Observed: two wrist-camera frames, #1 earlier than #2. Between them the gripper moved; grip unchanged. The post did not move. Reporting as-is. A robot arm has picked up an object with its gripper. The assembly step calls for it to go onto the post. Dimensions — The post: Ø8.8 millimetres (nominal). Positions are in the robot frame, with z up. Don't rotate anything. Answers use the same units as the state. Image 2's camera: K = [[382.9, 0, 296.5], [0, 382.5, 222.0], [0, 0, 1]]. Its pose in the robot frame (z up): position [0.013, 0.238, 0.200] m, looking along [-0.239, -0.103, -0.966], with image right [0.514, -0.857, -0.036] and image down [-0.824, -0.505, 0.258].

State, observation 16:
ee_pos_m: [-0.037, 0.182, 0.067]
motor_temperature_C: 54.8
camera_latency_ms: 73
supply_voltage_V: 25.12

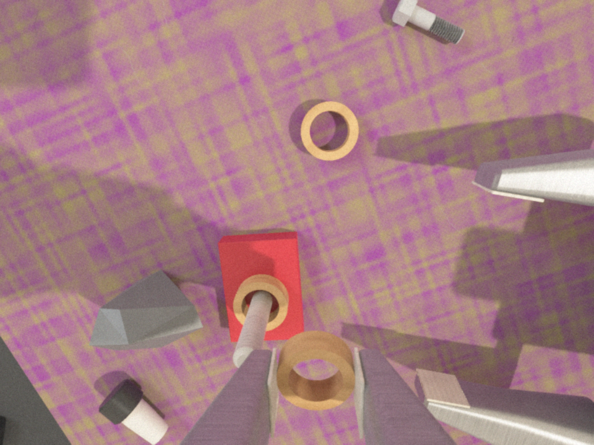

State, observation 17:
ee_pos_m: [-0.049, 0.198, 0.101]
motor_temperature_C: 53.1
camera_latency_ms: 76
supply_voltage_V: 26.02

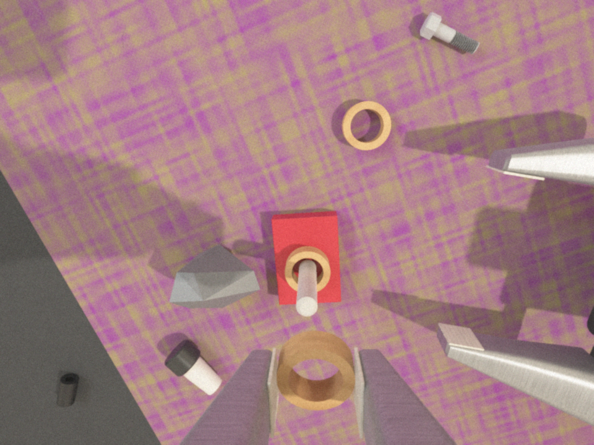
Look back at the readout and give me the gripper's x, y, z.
[-0.049, 0.198, 0.101]

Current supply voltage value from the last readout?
26.02 V

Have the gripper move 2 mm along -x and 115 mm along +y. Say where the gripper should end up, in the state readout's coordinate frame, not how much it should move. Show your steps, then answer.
Now at [-0.049, 0.198, 0.101]
Move by [-0.002, 0.115, 0.000]
x: -0.049 - 0.002 = -0.051
y: 0.198 + 0.115 = 0.313
z: 0.101 + 0.000 = 0.101
Answer: [-0.051, 0.313, 0.101]

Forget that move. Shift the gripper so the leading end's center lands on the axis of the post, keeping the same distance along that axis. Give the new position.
[-0.053, 0.200, 0.101]
